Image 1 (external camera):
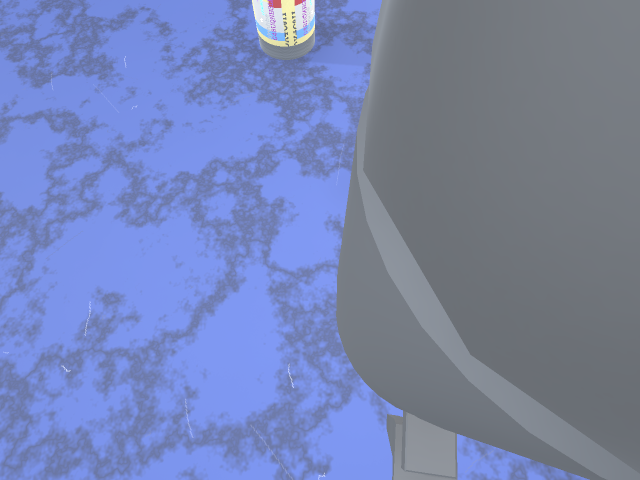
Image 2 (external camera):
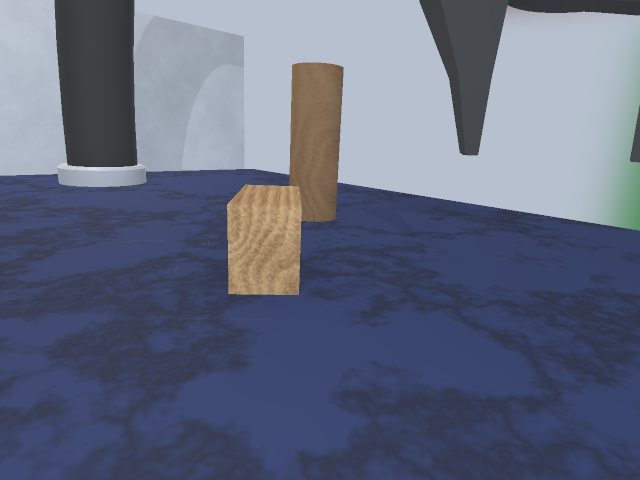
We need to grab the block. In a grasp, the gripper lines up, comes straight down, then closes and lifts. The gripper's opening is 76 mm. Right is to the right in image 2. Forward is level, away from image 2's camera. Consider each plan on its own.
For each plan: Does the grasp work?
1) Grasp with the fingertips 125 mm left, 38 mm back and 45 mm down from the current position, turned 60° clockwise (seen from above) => No
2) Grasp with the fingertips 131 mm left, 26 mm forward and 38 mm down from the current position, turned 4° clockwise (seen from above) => Yes
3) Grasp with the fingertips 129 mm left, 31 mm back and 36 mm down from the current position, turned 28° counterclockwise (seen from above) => No
